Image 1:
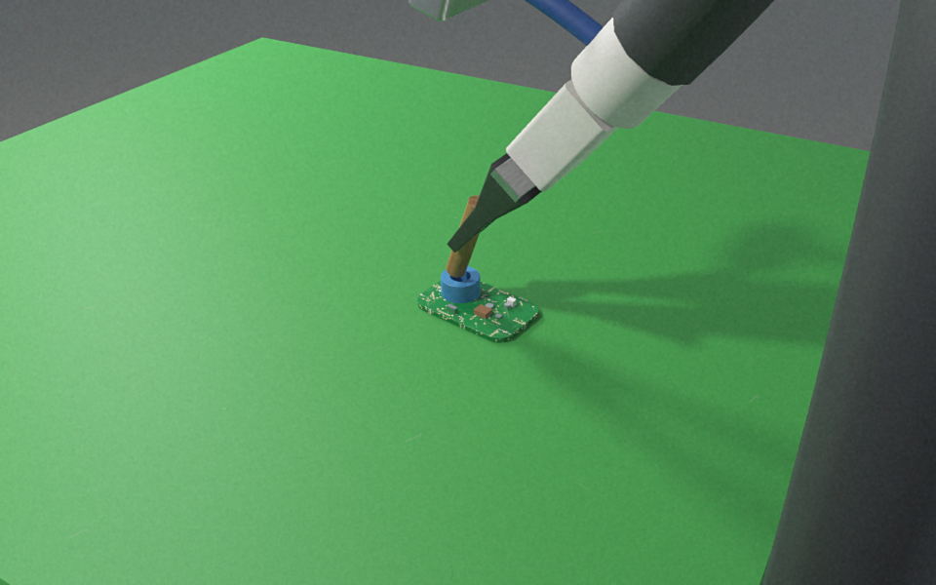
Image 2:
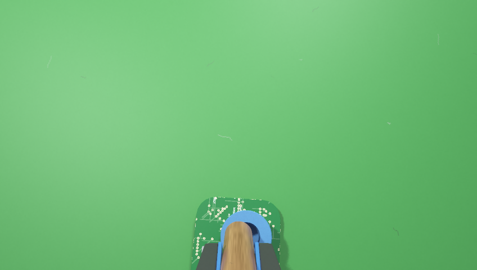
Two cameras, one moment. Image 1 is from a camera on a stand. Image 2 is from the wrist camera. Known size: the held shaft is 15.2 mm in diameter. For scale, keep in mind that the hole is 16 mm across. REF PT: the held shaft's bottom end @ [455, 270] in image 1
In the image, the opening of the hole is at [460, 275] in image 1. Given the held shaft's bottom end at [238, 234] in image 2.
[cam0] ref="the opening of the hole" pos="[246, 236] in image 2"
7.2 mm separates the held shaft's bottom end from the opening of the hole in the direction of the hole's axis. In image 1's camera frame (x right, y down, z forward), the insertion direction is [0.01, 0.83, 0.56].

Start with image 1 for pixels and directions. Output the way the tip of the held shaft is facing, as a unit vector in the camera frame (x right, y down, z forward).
[-0.25, 0.68, 0.69]
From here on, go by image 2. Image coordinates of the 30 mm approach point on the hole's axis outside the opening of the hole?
[248, 236]
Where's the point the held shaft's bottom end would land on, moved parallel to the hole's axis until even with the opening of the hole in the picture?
[238, 234]
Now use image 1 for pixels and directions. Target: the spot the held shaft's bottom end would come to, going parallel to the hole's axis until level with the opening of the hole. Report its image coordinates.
[455, 278]
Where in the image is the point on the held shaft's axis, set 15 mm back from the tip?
[460, 255]
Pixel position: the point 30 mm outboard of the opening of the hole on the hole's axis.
[459, 241]
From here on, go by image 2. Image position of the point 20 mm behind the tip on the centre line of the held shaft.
[238, 248]
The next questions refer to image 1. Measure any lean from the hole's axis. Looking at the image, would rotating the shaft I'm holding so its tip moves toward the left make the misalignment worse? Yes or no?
Yes
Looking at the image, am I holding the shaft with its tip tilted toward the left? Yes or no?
Yes
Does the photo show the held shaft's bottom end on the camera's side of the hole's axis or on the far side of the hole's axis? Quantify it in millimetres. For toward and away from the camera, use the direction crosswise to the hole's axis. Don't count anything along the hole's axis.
camera's side, 3.1 mm
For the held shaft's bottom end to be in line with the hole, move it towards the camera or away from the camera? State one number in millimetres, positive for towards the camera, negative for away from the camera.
-3.1
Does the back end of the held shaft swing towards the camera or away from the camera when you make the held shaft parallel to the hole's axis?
away
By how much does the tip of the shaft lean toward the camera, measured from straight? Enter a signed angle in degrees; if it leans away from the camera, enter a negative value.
-12°
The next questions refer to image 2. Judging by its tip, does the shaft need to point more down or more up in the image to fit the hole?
down
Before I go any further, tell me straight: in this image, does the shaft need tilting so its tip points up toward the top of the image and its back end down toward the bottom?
No
